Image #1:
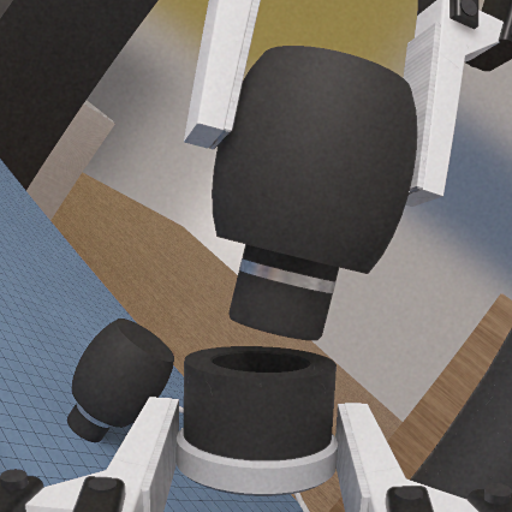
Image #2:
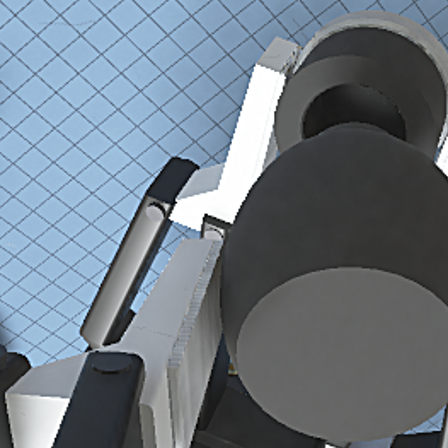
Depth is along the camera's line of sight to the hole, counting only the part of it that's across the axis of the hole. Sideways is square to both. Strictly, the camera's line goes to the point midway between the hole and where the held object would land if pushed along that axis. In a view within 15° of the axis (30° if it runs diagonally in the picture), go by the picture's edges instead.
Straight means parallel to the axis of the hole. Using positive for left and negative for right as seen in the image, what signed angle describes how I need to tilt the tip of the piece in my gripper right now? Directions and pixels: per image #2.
-11°
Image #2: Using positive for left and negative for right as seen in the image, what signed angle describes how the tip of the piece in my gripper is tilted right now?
11°
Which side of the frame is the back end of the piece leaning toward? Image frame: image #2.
Right
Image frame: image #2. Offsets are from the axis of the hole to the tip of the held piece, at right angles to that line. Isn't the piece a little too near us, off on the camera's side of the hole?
No
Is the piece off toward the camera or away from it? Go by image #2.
away
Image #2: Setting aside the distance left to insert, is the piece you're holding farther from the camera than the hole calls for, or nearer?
Farther
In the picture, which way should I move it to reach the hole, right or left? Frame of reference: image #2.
left
